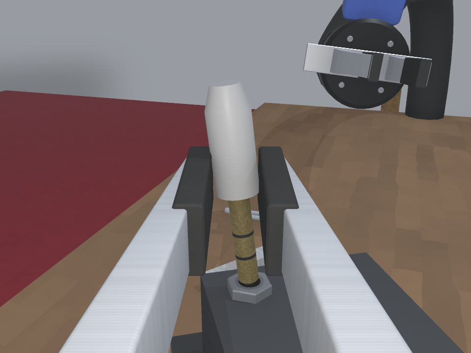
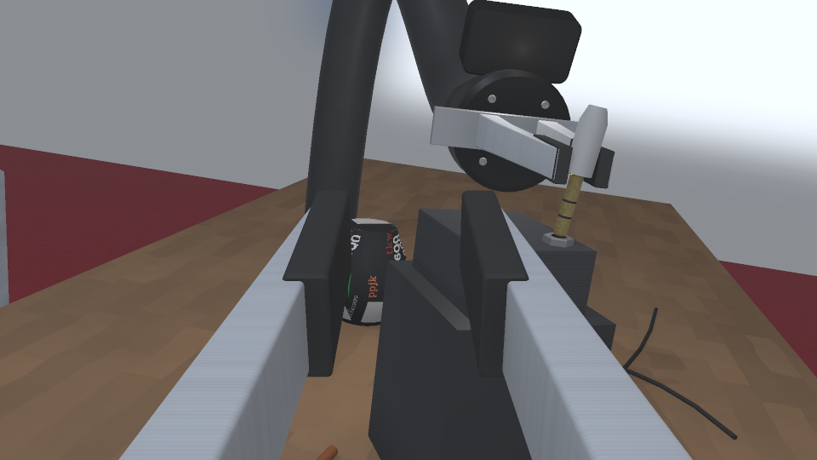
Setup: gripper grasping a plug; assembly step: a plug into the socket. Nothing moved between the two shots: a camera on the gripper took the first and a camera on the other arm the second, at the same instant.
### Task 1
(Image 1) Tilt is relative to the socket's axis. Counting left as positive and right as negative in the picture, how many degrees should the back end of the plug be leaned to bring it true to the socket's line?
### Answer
-7°
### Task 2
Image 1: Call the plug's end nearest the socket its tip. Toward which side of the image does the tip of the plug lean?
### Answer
Right
